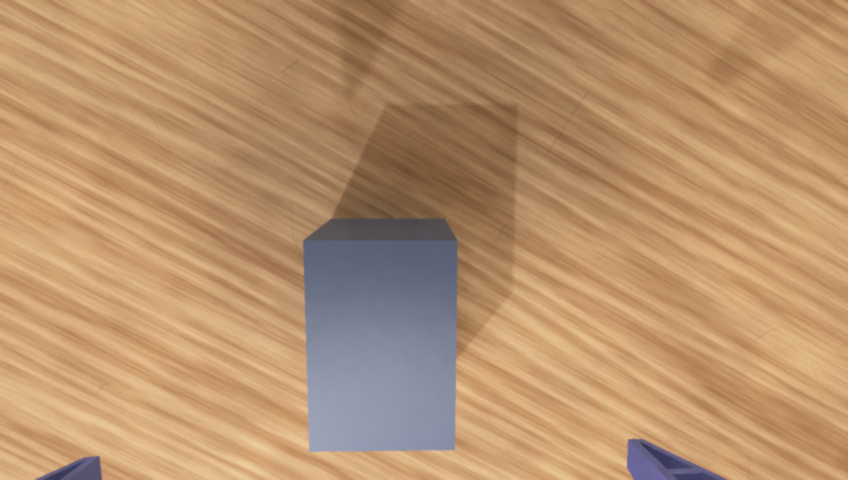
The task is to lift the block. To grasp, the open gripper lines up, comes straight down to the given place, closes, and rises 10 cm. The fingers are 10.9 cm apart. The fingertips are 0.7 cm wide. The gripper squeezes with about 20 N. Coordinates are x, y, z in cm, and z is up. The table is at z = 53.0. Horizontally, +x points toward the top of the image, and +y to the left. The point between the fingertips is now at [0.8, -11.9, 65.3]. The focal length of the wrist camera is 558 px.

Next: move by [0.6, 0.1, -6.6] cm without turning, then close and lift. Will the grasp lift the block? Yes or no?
Yes

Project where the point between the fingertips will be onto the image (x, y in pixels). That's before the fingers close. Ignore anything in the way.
[378, 334]

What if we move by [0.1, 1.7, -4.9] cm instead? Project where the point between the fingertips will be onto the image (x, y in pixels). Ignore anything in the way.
[319, 370]

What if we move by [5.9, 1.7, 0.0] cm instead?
[271, 178]

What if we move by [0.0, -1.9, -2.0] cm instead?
[449, 417]

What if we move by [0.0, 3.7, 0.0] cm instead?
[188, 464]

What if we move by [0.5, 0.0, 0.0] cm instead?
[366, 439]

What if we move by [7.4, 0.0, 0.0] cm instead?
[361, 94]
